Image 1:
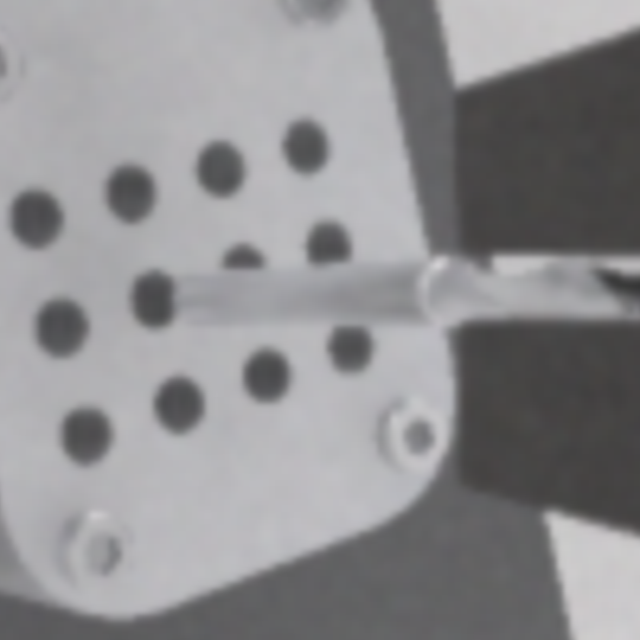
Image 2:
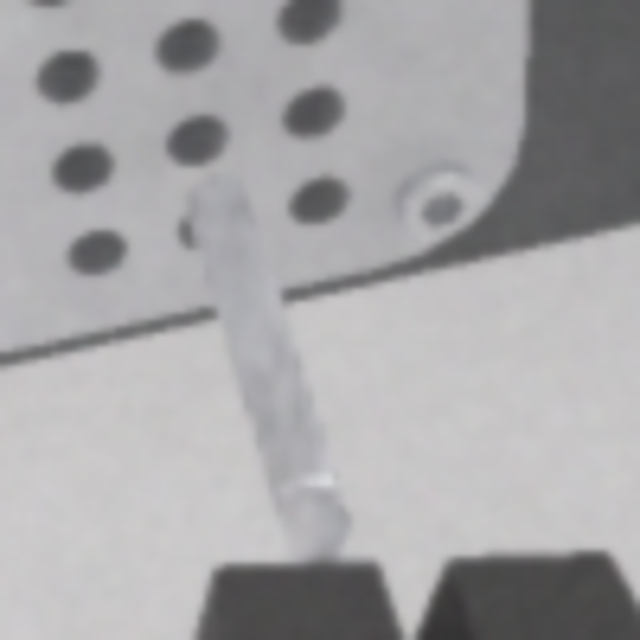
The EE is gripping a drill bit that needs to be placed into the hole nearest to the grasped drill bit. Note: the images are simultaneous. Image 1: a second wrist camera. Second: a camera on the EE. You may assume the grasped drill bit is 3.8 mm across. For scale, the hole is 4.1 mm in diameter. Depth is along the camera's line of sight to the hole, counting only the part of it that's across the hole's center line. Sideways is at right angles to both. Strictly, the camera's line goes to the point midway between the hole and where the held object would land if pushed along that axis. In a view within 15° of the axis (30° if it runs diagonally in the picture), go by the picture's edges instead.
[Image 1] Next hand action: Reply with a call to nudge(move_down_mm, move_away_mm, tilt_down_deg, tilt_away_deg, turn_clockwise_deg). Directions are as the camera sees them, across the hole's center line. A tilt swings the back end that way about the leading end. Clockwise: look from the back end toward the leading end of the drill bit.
nudge(0.0, 0.0, 0, 0, 0)
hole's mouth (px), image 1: (155, 299)
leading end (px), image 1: (195, 298)
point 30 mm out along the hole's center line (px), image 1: (425, 293)
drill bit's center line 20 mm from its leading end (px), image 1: (374, 294)
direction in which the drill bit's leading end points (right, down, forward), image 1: [-0.51, 0.03, 0.86]
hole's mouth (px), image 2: (197, 141)
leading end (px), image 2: (213, 193)
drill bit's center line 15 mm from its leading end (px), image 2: (263, 355)
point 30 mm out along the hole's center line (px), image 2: (300, 475)
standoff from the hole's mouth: 0.0053 m
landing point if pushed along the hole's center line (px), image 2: (197, 141)
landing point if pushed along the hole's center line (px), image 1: (155, 299)
